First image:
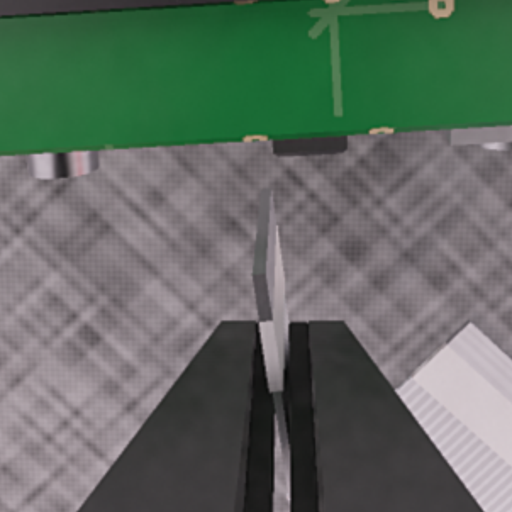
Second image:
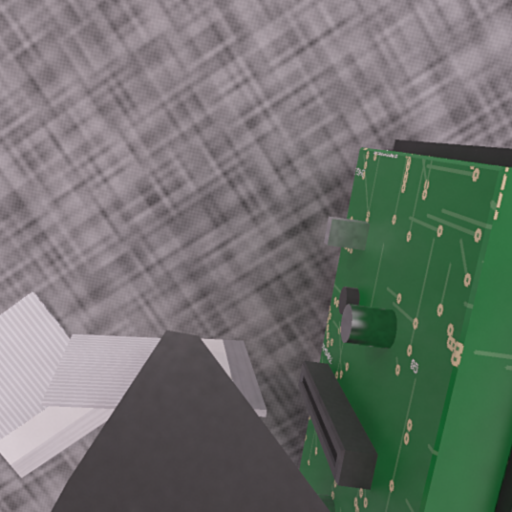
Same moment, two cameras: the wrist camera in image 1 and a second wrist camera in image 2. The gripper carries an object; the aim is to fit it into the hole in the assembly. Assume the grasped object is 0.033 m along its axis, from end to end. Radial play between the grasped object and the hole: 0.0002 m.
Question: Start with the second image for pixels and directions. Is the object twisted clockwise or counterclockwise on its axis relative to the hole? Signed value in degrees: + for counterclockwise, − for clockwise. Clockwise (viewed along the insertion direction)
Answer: 0

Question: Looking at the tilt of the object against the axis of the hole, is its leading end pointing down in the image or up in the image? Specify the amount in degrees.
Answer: 5° up

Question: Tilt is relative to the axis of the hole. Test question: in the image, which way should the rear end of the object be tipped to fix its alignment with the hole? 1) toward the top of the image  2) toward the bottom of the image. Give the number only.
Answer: 1

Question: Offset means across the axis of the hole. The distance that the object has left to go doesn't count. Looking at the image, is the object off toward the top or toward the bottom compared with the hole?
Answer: It's off toward the top of the image.

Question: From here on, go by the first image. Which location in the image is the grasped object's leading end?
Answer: (263,225)

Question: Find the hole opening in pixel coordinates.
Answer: (306,110)

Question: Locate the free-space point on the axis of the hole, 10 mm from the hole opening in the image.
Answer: (312,218)

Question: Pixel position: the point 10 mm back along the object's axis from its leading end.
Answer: (278,327)

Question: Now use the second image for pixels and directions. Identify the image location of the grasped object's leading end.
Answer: (253,373)

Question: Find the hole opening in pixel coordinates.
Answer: (316,413)

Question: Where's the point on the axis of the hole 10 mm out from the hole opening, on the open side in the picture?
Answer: (256,405)

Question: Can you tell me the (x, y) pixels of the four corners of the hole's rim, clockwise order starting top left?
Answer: (302,373), (336,455), (334,464), (300,381)

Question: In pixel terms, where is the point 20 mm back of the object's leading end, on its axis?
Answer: (134,368)

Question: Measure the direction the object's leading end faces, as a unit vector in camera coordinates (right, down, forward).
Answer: [1.00, 0.05, 0.02]

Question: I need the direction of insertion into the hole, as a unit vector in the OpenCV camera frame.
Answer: [0.99, 0.13, -0.01]

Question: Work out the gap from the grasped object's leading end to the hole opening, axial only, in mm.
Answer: 11.1

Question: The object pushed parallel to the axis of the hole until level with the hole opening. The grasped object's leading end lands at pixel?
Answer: (318,382)

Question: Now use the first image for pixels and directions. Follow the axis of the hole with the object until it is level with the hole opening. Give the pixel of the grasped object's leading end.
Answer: (254,108)

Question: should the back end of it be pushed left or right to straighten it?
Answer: left

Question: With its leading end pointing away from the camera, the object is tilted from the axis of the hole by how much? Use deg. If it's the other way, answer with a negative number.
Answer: 3

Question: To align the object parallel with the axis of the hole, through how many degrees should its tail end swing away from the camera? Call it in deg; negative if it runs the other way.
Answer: 3
